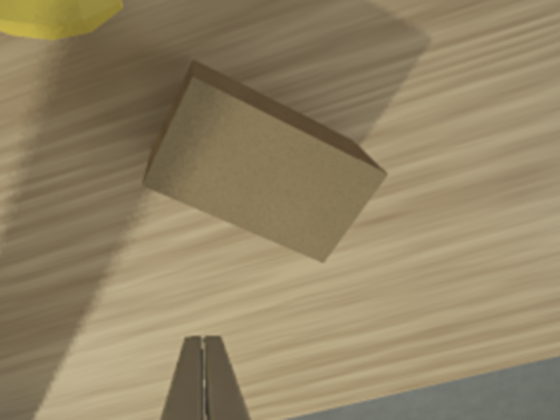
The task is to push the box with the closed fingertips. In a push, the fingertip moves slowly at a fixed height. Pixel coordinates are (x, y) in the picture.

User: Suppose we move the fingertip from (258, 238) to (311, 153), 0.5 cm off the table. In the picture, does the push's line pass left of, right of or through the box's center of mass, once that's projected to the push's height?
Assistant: Right of it

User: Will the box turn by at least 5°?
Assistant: Yes
